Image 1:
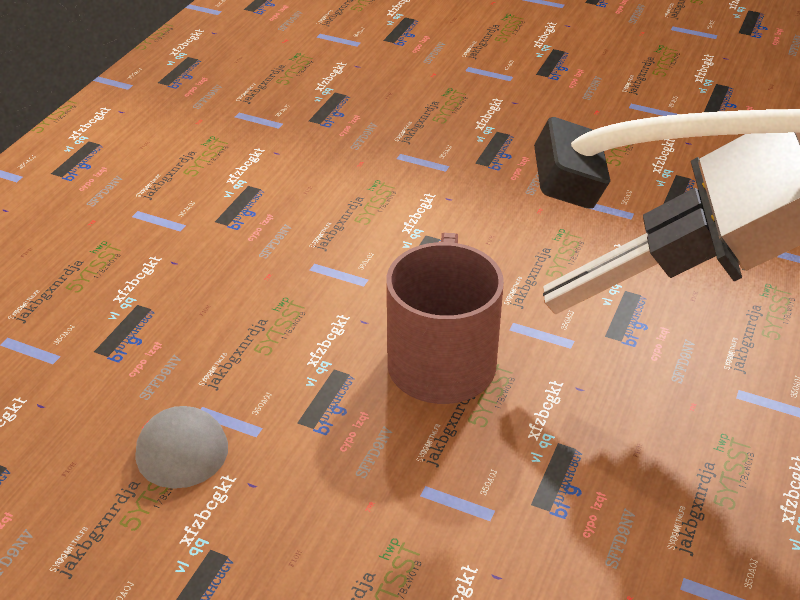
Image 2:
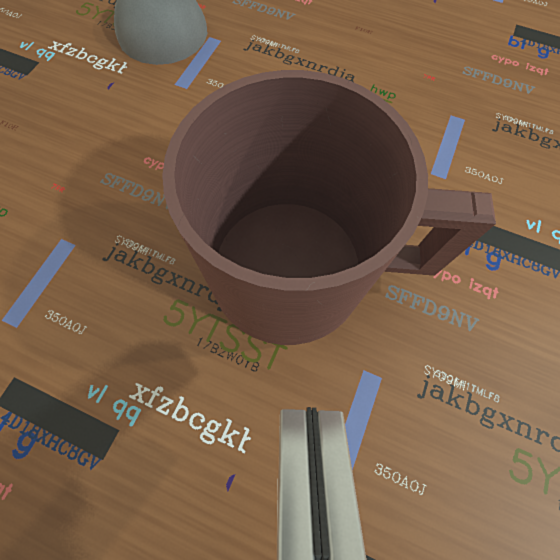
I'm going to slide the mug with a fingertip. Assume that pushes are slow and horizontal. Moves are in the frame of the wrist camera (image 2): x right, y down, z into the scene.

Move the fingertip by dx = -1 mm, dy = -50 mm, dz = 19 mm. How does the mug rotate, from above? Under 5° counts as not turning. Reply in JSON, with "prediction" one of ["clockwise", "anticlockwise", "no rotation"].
{"prediction": "no rotation"}

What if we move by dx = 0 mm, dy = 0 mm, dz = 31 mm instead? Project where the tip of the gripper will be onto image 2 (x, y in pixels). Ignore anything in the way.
(302, 389)

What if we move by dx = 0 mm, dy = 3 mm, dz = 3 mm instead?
(308, 430)

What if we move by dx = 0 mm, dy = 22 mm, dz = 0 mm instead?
(309, 498)

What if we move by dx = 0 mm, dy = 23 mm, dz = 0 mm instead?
(309, 504)
